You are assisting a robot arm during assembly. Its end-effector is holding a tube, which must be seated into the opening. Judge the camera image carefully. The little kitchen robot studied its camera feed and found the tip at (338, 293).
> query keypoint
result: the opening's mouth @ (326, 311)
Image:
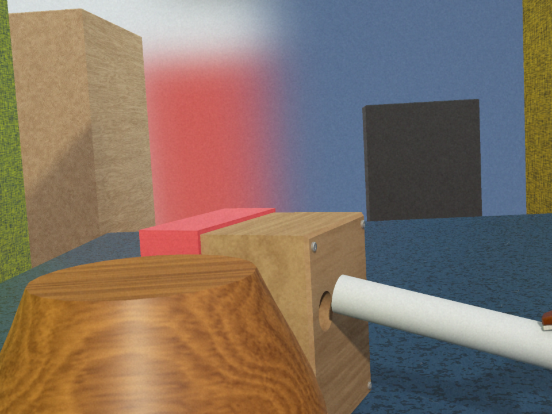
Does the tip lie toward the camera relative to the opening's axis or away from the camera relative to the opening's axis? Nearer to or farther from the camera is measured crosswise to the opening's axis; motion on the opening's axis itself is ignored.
toward
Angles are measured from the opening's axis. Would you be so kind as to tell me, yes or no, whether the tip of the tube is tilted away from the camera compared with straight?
No
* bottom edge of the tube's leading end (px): (334, 312)
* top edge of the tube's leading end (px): (343, 274)
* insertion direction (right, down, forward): [-0.91, 0.01, 0.42]
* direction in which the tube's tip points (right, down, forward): [-0.90, -0.19, 0.40]
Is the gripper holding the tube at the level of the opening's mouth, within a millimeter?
no
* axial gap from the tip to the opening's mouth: 7 mm
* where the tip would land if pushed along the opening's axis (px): (323, 292)
